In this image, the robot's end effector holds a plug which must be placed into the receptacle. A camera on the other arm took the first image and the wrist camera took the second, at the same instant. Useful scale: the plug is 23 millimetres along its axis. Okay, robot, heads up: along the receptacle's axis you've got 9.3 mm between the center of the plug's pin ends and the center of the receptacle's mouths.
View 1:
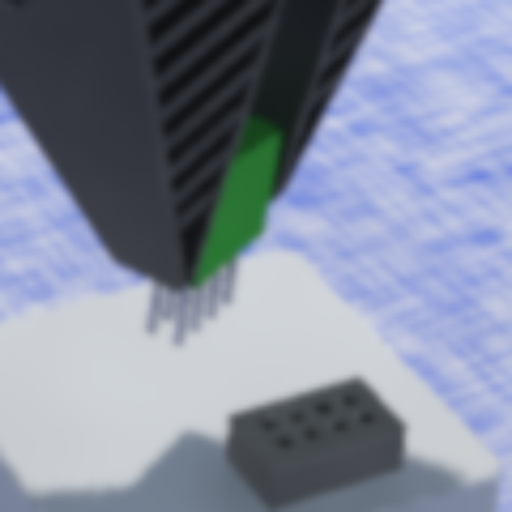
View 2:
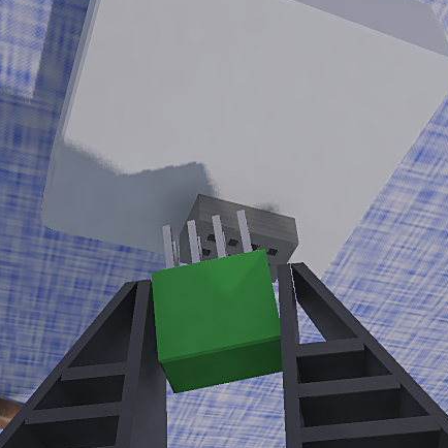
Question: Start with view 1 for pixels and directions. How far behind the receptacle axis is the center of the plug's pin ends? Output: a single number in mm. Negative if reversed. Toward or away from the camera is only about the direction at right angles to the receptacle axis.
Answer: 5.0
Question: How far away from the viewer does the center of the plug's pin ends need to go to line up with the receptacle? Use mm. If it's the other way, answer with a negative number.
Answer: -5.0
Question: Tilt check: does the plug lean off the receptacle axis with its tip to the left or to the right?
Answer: left
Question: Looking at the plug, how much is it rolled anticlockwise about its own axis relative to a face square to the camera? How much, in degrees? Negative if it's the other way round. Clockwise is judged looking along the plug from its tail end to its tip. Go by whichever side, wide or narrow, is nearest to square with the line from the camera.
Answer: -27
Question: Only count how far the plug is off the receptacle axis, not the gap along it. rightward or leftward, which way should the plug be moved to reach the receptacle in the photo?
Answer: rightward
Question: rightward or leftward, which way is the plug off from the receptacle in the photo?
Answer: leftward
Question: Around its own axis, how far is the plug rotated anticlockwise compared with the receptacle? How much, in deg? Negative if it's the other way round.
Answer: 31
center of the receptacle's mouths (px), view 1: (317, 420)
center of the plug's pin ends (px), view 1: (190, 317)
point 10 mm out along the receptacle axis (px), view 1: (323, 347)
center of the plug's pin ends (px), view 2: (206, 228)
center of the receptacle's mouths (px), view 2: (239, 253)
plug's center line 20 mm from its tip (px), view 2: (223, 345)
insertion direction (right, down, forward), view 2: [-0.09, -0.75, 0.65]
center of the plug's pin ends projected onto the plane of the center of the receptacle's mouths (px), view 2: (204, 185)
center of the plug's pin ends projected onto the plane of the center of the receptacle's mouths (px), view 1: (187, 384)
